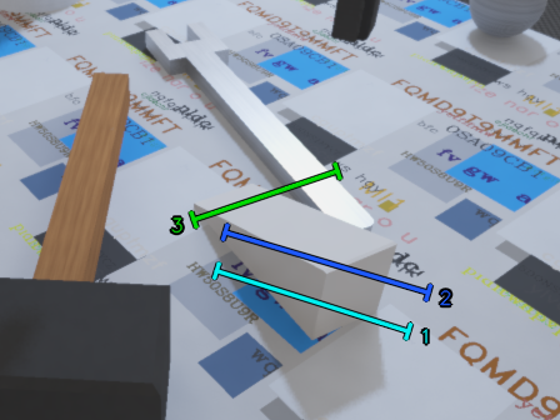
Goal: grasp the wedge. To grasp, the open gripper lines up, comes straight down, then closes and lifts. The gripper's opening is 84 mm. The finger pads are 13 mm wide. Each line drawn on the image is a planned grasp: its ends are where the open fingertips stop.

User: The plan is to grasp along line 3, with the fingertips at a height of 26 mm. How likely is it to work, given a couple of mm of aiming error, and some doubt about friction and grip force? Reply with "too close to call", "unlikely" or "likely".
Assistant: unlikely
